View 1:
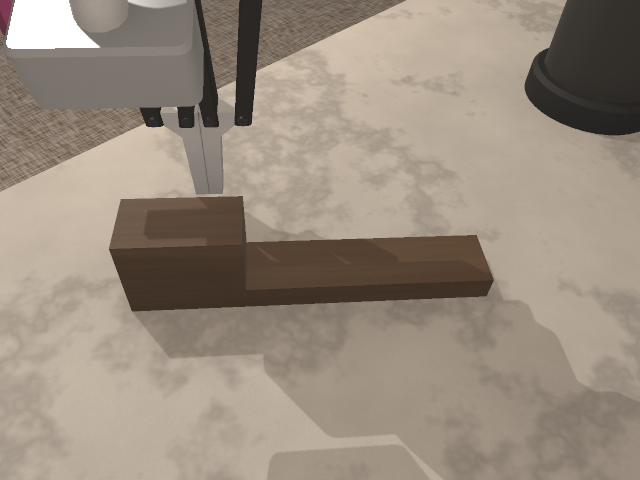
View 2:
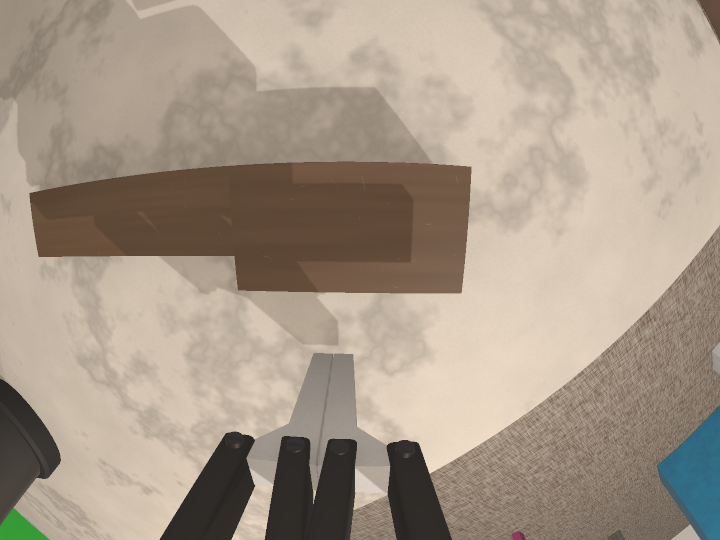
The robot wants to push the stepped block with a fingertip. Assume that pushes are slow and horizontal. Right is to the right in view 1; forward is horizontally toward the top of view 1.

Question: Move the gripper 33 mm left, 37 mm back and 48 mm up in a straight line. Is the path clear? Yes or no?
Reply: Yes
